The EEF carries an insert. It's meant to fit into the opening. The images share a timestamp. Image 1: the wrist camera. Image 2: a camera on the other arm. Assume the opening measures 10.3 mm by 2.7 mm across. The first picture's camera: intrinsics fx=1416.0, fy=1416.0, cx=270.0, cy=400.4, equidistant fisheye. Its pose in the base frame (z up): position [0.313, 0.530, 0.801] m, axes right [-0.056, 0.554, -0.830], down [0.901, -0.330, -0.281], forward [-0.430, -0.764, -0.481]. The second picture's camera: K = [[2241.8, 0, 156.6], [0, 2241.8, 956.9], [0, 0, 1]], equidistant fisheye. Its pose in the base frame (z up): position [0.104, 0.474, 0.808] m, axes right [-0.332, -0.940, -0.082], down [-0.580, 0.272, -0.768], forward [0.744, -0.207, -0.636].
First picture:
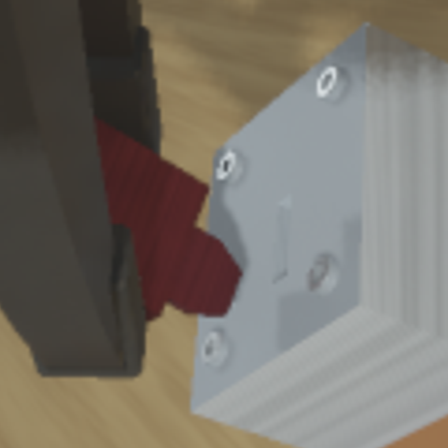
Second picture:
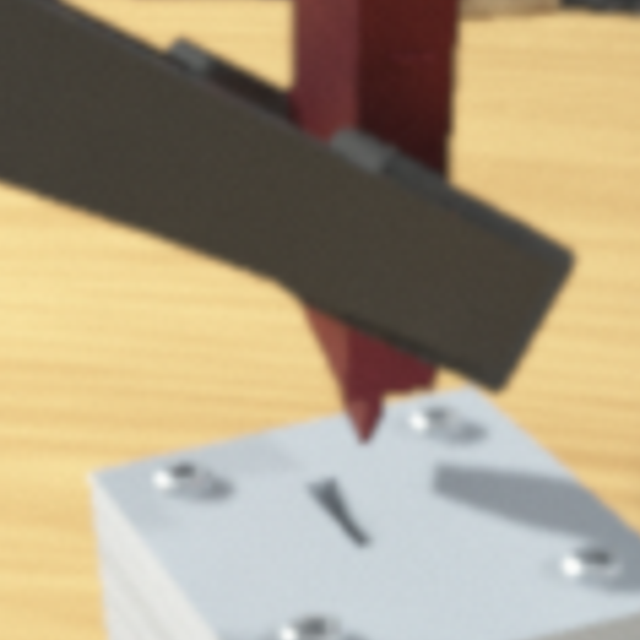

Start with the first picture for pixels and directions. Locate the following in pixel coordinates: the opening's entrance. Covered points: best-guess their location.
(282, 238)

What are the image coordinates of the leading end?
(233, 294)

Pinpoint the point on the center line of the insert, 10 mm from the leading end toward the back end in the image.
(154, 248)

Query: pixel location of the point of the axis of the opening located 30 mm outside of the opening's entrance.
(29, 138)

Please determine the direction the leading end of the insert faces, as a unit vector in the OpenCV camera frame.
[0.80, 0.44, 0.40]

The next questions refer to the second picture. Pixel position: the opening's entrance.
(346, 511)

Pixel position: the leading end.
(355, 422)

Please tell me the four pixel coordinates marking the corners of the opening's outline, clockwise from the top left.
(301, 485), (335, 477), (394, 538), (358, 547)

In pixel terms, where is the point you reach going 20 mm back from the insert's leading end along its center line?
(365, 183)

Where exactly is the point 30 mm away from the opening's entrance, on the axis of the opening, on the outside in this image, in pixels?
(327, 104)

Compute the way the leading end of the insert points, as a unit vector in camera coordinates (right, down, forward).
[0.02, 0.65, 0.76]

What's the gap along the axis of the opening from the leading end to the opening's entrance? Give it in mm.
3.3 mm

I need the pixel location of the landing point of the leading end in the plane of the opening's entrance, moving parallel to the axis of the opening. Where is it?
(357, 463)

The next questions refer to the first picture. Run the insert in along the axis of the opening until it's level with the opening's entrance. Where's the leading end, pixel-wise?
(259, 304)

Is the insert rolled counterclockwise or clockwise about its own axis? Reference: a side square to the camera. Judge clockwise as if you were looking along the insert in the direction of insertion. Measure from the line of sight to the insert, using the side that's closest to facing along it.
Counterclockwise

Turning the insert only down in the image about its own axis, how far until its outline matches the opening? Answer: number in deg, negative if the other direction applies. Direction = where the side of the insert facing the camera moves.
-8

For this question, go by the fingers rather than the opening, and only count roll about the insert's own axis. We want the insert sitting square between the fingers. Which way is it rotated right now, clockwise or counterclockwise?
Right now it's rotated clockwise, by 12°.

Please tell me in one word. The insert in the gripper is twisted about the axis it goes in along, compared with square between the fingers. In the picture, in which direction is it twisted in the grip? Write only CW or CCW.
CW

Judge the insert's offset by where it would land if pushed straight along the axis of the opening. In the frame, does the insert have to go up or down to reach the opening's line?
It has to go up in the frame.

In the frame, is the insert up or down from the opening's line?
It's down from the line in the frame.

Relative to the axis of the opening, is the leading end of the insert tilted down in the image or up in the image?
Down

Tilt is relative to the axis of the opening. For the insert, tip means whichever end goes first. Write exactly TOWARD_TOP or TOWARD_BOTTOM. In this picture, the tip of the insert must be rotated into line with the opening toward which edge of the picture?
TOWARD_TOP

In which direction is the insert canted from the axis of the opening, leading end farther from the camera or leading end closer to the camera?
Closer
